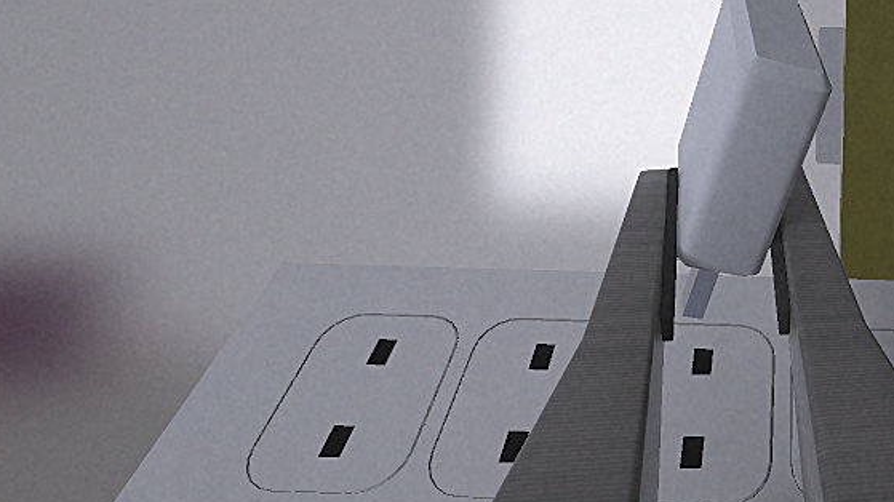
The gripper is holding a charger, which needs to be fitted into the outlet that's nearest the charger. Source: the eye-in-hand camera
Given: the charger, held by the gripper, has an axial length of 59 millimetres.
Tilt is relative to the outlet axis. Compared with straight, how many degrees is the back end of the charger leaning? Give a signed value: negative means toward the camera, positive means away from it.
+9°
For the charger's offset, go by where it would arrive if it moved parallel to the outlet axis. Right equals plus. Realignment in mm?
-1.1 mm
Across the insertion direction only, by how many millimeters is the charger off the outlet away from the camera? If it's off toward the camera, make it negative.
+9.9 mm
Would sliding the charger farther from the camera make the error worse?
Yes
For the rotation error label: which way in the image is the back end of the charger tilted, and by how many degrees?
Right, 19°
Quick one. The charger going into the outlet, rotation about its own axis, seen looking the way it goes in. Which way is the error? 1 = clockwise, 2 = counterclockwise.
2
